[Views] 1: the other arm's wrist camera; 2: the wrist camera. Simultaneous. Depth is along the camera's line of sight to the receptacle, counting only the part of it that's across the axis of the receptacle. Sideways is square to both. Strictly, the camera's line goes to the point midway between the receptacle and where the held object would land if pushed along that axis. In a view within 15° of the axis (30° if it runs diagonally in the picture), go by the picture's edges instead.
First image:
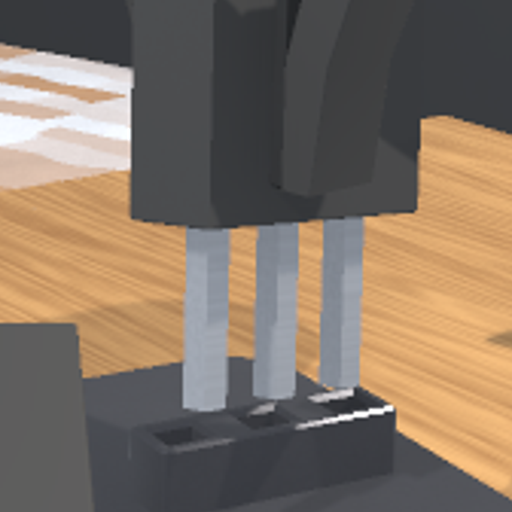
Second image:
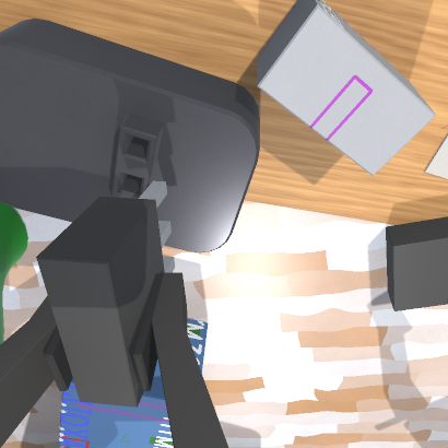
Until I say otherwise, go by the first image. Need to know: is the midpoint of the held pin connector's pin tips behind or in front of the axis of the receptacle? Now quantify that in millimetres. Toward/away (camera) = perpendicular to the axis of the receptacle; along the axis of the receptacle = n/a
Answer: in front, 13 mm
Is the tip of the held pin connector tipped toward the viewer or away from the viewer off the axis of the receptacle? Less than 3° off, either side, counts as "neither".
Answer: toward
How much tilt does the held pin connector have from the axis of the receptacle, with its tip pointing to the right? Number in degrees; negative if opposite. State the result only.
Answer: -1
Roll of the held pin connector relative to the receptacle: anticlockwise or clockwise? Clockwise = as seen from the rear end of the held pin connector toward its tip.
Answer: anticlockwise
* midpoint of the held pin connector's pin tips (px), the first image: (273, 396)
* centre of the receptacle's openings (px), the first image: (264, 416)
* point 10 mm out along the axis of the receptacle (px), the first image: (265, 342)
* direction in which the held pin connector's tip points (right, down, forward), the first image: [-0.03, 0.99, 0.12]
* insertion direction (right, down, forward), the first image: [-0.01, 0.96, 0.29]
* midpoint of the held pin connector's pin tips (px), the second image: (164, 226)
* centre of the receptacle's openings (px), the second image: (130, 185)
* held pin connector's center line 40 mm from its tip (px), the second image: (110, 312)
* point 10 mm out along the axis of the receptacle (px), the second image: (122, 203)
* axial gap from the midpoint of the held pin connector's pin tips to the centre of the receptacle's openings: 8 mm
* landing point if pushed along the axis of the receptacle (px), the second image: (169, 211)
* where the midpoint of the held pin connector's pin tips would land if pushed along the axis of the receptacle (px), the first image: (273, 455)
